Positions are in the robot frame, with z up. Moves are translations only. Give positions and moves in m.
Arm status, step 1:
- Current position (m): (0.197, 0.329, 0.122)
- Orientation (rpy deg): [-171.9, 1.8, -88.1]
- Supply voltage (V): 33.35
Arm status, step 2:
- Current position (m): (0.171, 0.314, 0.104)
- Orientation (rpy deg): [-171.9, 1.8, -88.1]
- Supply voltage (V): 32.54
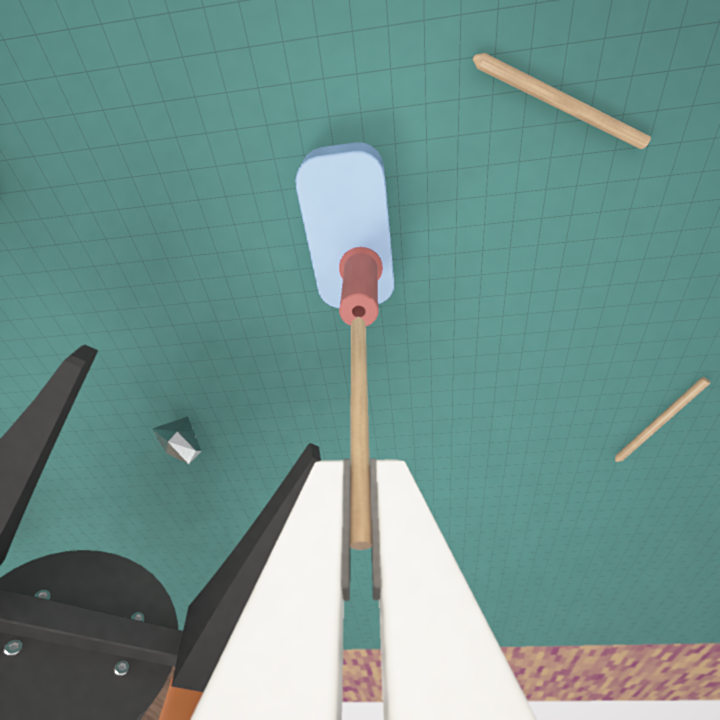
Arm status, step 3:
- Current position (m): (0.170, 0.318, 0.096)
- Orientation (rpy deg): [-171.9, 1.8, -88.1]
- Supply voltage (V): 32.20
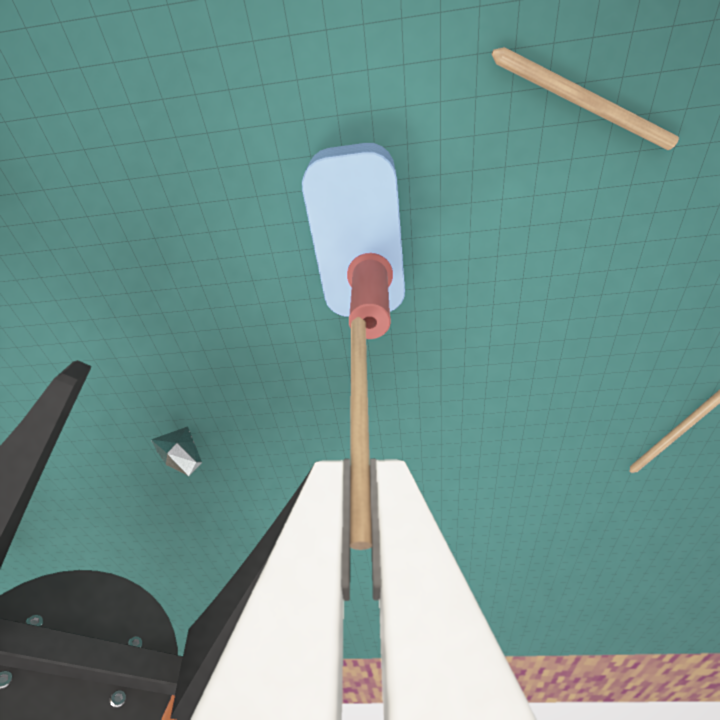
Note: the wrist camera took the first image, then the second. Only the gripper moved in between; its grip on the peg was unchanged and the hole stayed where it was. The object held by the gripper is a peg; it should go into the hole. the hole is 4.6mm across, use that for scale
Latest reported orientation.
[-171.9, 1.8, -88.1]
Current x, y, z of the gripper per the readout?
(0.170, 0.318, 0.096)
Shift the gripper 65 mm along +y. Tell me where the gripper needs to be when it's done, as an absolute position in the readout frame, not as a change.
(0.170, 0.383, 0.096)
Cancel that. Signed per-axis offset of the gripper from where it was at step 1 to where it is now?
(-0.027, -0.011, -0.026)
